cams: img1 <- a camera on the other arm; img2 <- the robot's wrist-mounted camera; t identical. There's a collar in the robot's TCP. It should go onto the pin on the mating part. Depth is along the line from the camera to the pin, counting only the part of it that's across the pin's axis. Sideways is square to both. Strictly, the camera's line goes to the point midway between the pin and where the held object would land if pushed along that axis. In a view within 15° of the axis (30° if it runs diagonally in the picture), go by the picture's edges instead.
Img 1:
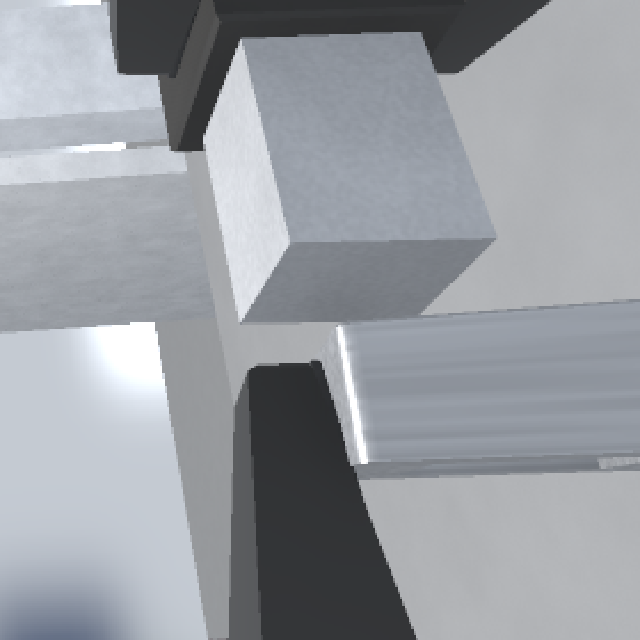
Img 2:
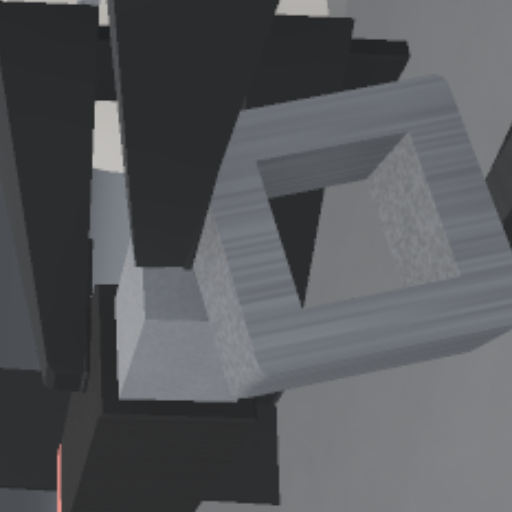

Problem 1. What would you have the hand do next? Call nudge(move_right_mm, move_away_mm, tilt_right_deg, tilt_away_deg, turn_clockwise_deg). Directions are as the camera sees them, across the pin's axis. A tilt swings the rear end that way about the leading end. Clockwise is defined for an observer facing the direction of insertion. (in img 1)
nudge(-10.7, -8.7, 5, -10, 14)

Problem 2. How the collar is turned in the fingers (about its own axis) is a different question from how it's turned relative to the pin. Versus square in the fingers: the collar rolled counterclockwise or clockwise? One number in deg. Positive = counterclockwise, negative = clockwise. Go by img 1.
11

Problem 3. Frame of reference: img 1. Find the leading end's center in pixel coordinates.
[492, 341]

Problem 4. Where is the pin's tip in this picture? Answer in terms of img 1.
[356, 284]

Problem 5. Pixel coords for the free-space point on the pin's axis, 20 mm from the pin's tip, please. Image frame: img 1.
[408, 473]

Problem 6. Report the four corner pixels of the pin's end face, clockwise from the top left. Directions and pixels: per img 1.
[290, 242], [497, 237], [413, 320], [239, 324]

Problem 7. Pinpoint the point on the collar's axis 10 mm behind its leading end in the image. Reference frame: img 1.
[515, 439]

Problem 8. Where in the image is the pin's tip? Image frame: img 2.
[209, 263]

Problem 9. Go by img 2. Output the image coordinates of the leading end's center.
[318, 258]

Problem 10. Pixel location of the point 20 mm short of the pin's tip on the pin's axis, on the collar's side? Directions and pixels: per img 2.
[246, 173]

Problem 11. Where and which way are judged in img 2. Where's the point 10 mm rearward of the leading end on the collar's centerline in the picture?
[347, 226]

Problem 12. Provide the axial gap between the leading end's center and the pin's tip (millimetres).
5.7

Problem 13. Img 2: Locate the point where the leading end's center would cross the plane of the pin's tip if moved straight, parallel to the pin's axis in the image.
[304, 280]

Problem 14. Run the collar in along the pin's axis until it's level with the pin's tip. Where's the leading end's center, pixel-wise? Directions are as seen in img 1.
[475, 292]

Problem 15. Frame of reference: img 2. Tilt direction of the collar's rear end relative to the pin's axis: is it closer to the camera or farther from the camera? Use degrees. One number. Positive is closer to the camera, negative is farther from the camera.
10
